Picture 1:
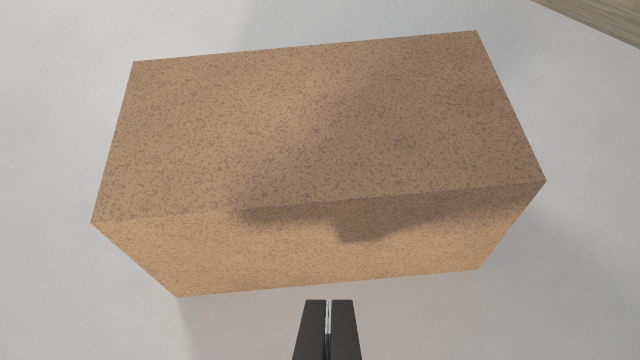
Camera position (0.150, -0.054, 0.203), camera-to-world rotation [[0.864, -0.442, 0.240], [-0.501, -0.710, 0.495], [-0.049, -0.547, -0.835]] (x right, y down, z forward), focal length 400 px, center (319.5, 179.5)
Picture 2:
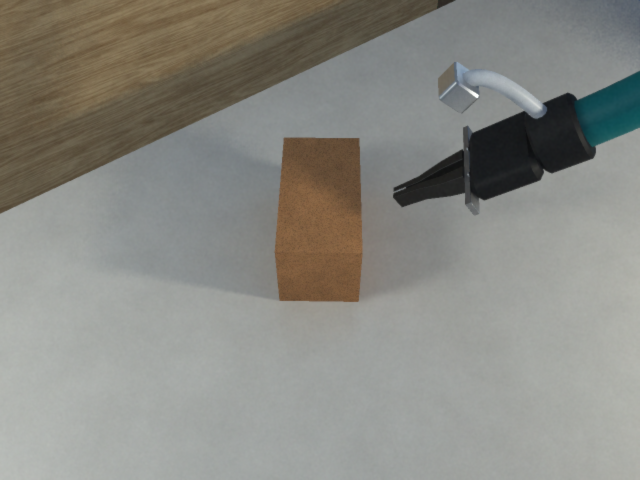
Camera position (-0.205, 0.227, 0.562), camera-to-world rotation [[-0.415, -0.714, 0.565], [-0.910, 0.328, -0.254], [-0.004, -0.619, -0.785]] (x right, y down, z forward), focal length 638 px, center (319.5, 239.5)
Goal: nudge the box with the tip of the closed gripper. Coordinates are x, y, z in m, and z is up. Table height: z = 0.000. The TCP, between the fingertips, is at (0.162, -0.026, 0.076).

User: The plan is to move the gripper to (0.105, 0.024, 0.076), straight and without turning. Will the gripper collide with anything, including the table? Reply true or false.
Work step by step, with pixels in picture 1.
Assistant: Path of the gripper's tip: (329, 323) to (107, 280)
Height above the table: 0.076 m to 0.076 m
Nothing is in the way.
Answer: false

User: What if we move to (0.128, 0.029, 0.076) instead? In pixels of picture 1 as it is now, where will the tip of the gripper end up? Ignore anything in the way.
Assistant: (168, 237)

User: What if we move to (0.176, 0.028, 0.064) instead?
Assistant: (291, 193)
